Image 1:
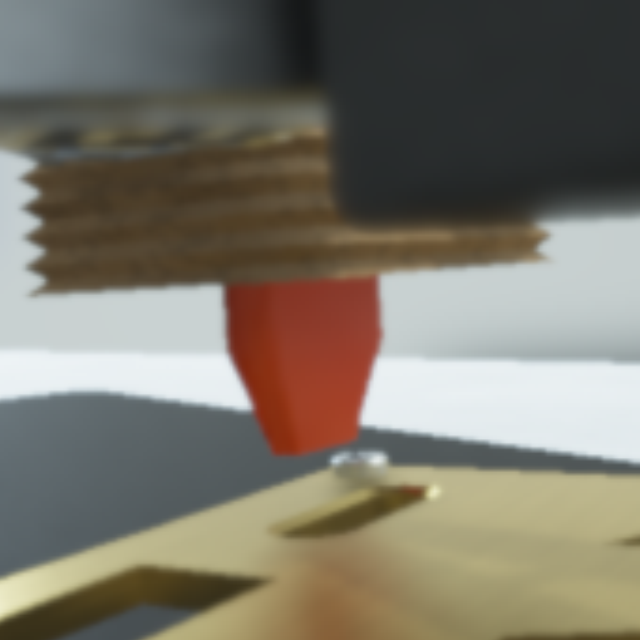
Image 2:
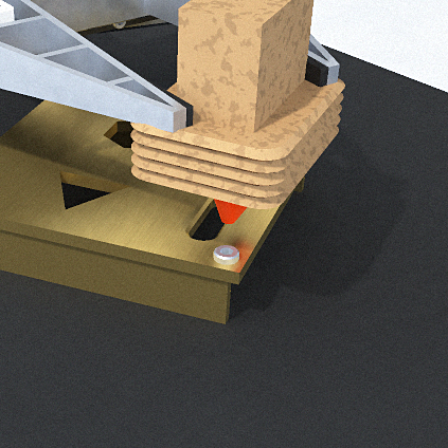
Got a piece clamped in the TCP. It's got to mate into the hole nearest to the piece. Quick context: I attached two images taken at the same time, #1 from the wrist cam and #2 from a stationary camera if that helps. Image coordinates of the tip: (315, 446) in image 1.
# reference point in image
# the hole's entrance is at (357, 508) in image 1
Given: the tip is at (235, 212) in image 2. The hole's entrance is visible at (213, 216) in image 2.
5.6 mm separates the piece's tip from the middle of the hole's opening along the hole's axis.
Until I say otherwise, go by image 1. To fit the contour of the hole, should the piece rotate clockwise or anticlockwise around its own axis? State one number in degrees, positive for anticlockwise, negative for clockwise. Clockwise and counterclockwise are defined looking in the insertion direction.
4

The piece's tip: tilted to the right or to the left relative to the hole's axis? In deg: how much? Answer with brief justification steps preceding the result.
Tip at (315, 446)
30 mm back along its center line: (298, 182)
If it were straight, that would be at (298, 182)
The difference has a component of 0.0 px to the right
At about 8.83 px/mm, that's 0.0 / 8.83 = 0.0 mm
Its top leans asin(0.0 / 30) = 0° that way
So: 0 deg

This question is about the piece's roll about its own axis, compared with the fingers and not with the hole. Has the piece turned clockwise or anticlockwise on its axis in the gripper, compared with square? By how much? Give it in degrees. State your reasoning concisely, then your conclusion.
Across its tip, its midline runs from (302, 445) to (329, 447)
Square in the fingers, that would run from (308, 444) to (323, 448)
So it's rolled about 28° anticlockwise
So: anticlockwise, 28 deg

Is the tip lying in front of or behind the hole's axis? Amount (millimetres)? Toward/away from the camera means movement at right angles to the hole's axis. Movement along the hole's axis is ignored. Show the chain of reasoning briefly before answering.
Image 1: tip at (315, 446), hole at (357, 508)
Image 2: tip at (235, 212), hole at (213, 216)
Let g be the gap along the axis, d the offset away from image 1's camera, and s the offset to the right in image 1
s ≈ -4.1 mm
In image 1 it looks 7.1 mm out along the axis: 0.98 g + 0.2 d = 7.1
In image 2 it looks 1.3 mm out along the axis: 0.87 g - 0.49 d - 0.11 s = 1.3
Solving: g = 5.6 mm, d = 8.2 mm
So: behind, 8.2 mm
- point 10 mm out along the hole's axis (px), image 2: (215, 184)
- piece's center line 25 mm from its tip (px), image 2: (241, 127)
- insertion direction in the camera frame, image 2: [-0.04, 0.76, 0.65]
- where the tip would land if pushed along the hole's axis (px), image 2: (234, 230)
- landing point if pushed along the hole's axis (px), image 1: (318, 495)
